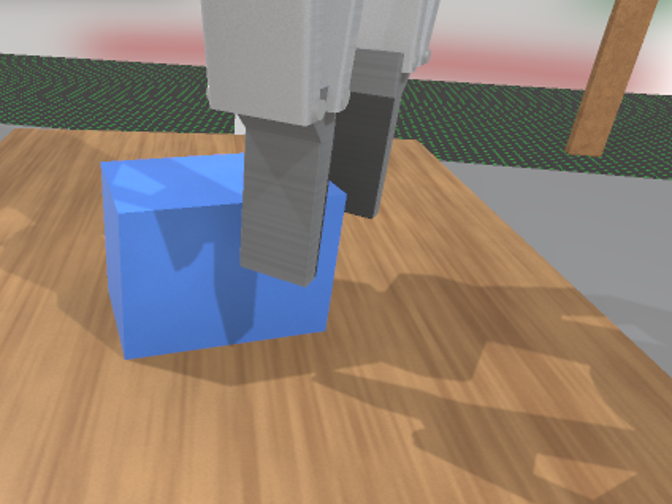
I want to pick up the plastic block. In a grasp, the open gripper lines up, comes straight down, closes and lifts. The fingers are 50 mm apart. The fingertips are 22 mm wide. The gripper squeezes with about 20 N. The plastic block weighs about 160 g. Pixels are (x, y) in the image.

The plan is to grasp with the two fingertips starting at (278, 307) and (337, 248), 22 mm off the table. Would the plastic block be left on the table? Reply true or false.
true
